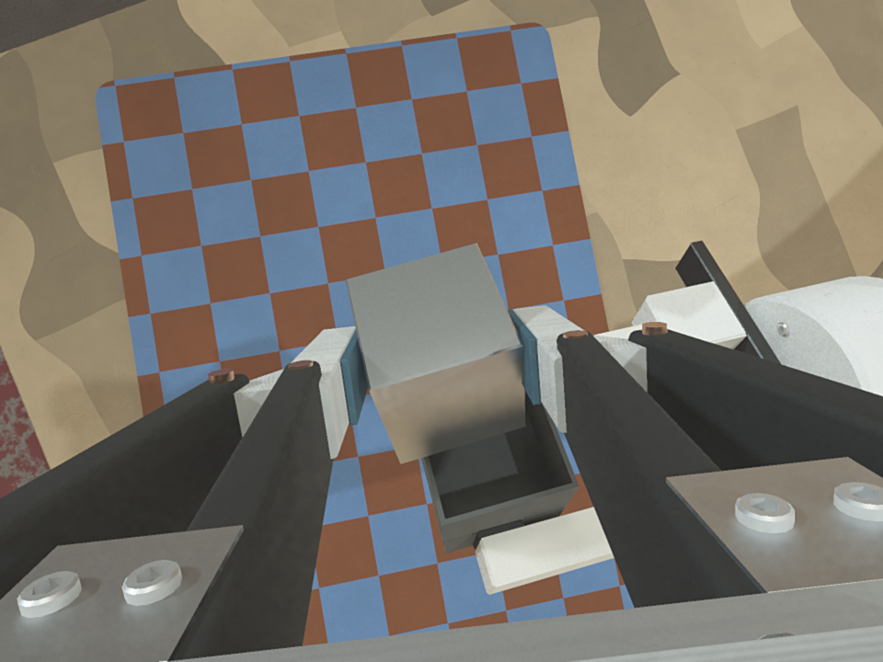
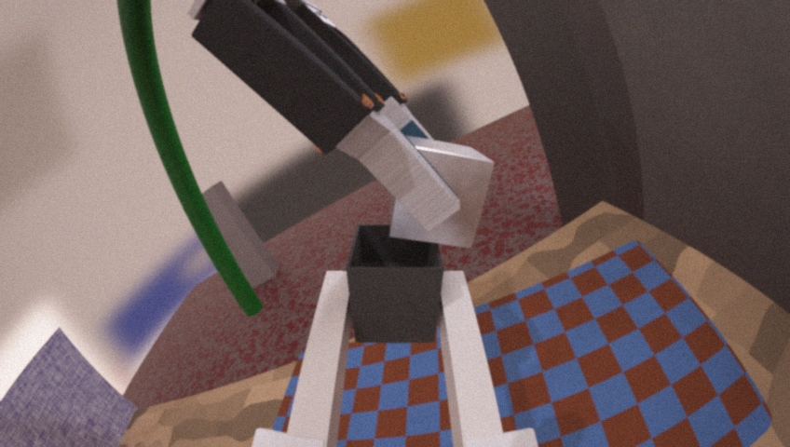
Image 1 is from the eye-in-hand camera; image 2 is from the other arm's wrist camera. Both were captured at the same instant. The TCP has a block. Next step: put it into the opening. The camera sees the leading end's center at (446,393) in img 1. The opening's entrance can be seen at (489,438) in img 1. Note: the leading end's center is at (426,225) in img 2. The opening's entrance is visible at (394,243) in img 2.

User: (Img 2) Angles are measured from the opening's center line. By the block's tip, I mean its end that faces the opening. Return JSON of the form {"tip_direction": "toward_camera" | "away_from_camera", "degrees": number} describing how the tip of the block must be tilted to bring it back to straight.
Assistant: {"tip_direction": "away_from_camera", "degrees": 3.9}
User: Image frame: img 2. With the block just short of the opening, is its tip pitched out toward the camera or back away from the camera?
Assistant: Out toward the camera
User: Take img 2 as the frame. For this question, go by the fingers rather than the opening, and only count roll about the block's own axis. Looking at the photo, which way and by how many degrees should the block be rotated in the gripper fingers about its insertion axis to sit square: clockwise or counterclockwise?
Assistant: clockwise, 9.5°
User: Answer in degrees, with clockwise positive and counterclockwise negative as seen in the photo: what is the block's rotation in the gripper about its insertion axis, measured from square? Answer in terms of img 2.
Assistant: -9.5°
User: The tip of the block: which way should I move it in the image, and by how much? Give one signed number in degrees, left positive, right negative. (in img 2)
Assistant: -8.8°
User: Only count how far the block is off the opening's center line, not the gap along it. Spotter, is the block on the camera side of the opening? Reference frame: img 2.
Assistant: No
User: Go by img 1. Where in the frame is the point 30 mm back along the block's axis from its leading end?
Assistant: (432,330)
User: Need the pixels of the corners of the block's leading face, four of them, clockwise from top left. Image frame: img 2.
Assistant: (390,207), (454,217), (469,247), (390,237)
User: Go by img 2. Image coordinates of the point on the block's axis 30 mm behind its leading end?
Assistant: (440,164)
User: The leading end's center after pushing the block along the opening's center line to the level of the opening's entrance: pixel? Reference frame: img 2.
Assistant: (426,234)
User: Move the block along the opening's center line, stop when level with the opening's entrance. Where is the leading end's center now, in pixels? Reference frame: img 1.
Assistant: (447,399)
